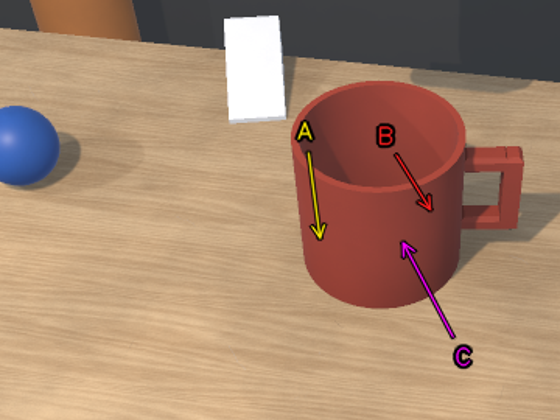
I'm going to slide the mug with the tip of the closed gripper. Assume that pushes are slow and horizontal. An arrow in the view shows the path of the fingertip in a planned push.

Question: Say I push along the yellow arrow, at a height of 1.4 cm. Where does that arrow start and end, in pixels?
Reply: From [308, 152] to [319, 237]

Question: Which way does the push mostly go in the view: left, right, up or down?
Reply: down

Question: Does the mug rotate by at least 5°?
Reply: Yes
